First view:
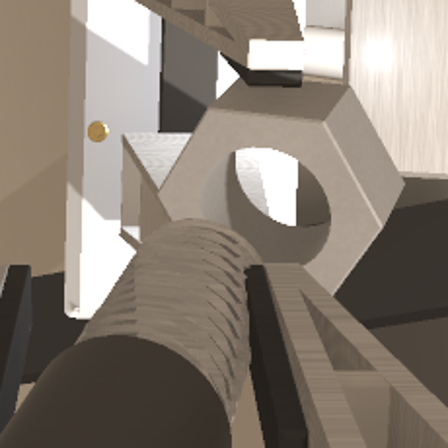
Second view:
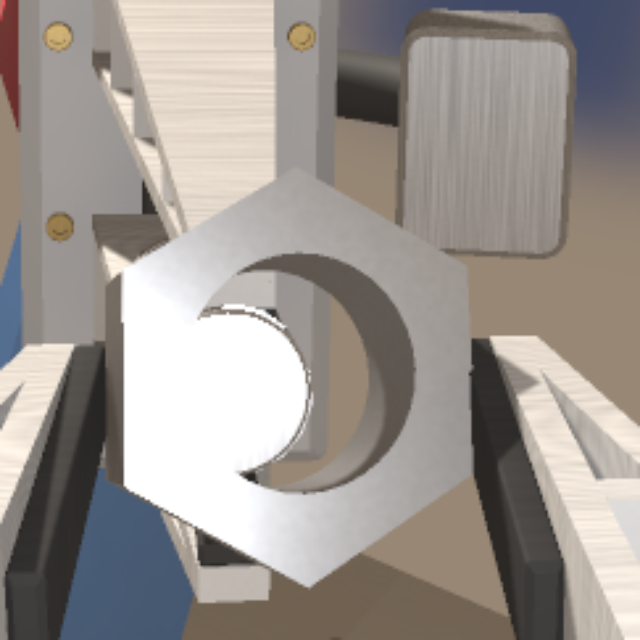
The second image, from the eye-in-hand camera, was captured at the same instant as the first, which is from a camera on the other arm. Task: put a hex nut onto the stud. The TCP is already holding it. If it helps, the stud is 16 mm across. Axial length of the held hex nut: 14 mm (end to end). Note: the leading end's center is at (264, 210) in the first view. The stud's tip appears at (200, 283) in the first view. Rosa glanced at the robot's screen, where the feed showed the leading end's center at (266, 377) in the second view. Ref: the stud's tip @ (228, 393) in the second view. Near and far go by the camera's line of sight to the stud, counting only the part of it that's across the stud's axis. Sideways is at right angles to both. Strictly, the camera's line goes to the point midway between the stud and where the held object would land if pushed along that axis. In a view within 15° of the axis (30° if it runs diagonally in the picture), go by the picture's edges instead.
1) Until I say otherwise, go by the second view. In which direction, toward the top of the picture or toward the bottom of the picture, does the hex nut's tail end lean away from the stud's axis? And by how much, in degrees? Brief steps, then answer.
Leading end at (266, 377)
10 mm back along its center line: (292, 373)
If it were straight, that would be at (279, 396)
The difference has a component of 22.4 px toward the top of the picture
At about 13.73 px/mm, that's 22.4 / 13.73 = 1.6 mm
Its tail end leans asin(1.6 / 10) = 9° that way, so its leading end points toward the bottom of the picture
Answer: Up, 9°
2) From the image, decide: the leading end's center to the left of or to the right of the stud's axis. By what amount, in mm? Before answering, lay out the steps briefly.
Leading end at (266, 377), stud at (228, 393)
Gap along the axis ≈ 20.4 mm
Pushed straight on, it lands at (245, 346)
Its miss has a component of 16.2 px to the right
Scale that way ≈ 10.78 px/mm
Offset = 16.2 / 10.78 = 1.5 mm
Answer: Right, 1.5 mm
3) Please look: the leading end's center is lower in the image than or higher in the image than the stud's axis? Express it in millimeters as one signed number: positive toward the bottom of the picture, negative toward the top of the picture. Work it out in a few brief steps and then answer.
Leading end at (266, 377), stud at (228, 393)
Gap along the axis ≈ 20.4 mm
Pushed straight on, it lands at (245, 346)
Its miss has a component of 46.4 px toward the top of the picture
Scale that way ≈ 10.94 px/mm
Offset = 46.4 / 10.94 = 4.2 mm
Answer: -4.2
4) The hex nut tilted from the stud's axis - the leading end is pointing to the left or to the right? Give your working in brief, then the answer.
Leading end at (266, 377)
10 mm back along its center line: (292, 373)
If it were straight, that would be at (279, 396)
The difference has a component of 13.0 px to the right
At about 13.46 px/mm, that's 13.0 / 13.46 = 1.0 mm
Its tail end leans asin(1.0 / 10) = 6° that way, so its leading end points to the left
Answer: Left
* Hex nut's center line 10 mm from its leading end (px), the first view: (287, 179)
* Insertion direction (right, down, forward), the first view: [-0.24, 0.22, -0.95]
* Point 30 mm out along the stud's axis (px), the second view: (258, 454)
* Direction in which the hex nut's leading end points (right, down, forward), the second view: [-0.23, 0.22, 0.95]
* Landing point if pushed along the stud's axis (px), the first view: (238, 274)
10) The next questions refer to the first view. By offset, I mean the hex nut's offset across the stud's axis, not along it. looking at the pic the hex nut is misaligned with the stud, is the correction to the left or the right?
to the left
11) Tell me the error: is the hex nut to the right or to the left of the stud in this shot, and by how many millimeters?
To the right, 3.4 millimeters
